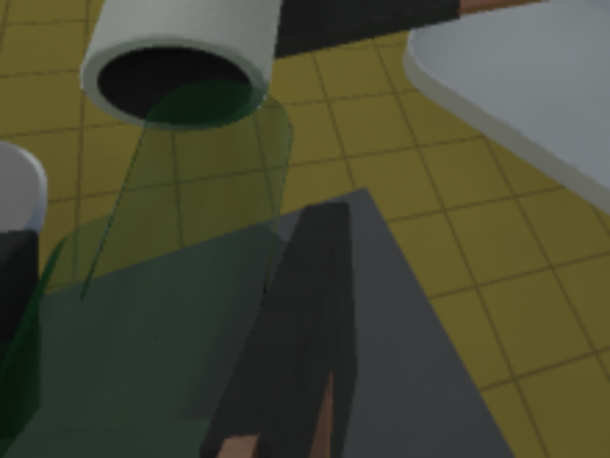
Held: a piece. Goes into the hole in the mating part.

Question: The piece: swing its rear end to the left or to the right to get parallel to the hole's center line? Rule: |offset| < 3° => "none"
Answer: right
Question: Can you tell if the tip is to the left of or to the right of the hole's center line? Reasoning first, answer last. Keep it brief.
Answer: Tip at (221, 127), hole at (176, 87)
Gap along the axis ≈ 2.9 mm
Pushed straight in, it lands at (225, 110)
Its miss has a component of 52.9 px to the right
Scale that way ≈ 6.38 px/mm
Offset = 52.9 / 6.38 = 8.3 mm
=> right
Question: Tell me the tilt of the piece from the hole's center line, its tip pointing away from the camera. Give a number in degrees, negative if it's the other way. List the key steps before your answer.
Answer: If it were straight, the piece would be seen about 63° from end-on
It's seen about 53° from end-on
Its rear end leans 63 - 53 = 10° nearer to the camera, so its tip points further from the camera
=> 10
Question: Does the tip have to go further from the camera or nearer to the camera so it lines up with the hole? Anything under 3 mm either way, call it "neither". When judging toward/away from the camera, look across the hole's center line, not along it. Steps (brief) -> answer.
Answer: Tip at (221, 127), hole at (176, 87)
Gap along the axis ≈ 2.9 mm
Pushed straight in, it lands at (225, 110)
Its miss has a component of 18.5 px further from the camera
Scale that way ≈ 3.24 px/mm
Offset = 18.5 / 3.24 = 5.7 mm
=> nearer
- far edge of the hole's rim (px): (169, 124)
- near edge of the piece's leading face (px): (233, 81)
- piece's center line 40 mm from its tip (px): (143, 416)
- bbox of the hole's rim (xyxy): [97, 45, 252, 124]
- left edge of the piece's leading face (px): (152, 116)
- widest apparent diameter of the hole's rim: 155 px
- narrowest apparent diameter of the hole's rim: 78 px
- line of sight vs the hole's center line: 61°
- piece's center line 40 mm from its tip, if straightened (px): (163, 439)
